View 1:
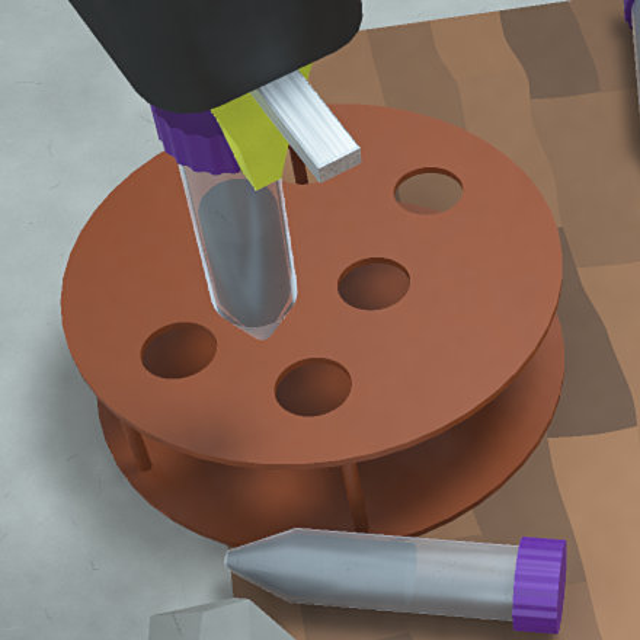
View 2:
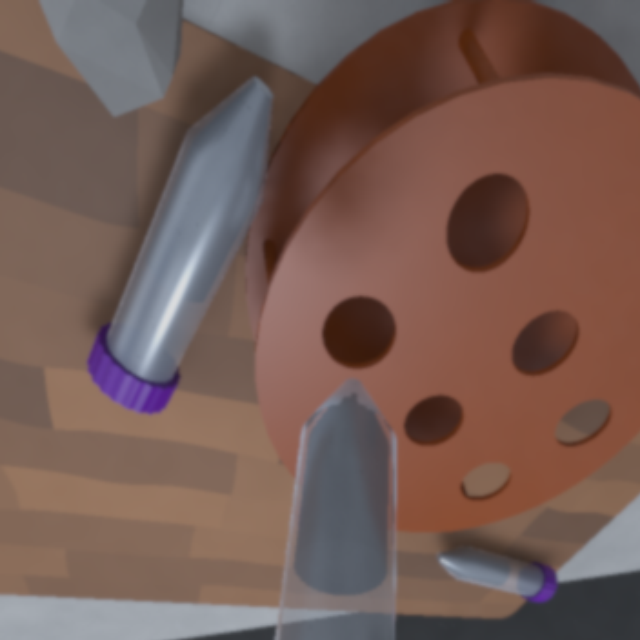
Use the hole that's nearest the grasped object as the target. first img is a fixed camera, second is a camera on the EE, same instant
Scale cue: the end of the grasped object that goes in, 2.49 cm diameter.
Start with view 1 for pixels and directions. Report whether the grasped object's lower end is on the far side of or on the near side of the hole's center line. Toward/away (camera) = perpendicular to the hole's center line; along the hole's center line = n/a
Near side

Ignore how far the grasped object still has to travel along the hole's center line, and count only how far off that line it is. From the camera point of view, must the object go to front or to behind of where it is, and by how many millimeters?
To behind, 12.4 mm
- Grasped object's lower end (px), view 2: (353, 388)
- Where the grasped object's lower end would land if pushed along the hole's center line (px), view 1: (284, 422)
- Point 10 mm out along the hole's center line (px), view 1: (308, 367)
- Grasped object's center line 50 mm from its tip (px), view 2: (343, 528)

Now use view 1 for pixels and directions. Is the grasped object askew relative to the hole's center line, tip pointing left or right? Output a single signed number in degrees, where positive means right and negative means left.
-2

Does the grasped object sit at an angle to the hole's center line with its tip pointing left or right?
Left

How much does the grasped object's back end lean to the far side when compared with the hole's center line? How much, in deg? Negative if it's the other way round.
-11
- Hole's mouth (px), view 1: (313, 386)
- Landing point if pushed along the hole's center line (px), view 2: (331, 291)
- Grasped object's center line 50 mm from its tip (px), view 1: (243, 236)
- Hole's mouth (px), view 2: (359, 334)
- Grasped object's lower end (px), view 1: (262, 331)
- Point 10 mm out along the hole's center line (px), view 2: (364, 354)

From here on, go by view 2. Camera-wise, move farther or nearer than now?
Farther
